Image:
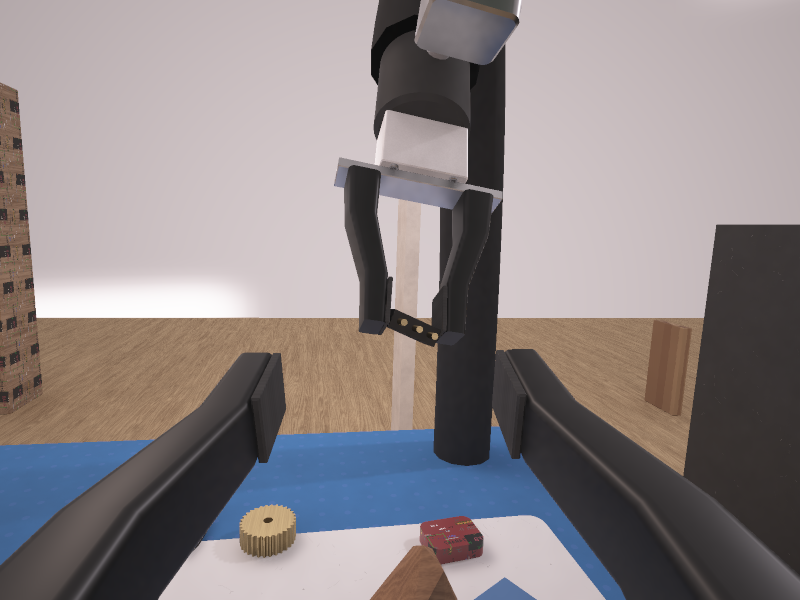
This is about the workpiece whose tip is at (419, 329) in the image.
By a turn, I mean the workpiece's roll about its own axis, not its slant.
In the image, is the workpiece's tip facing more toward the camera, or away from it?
Toward
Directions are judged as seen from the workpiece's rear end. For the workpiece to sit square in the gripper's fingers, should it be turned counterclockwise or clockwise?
Clockwise
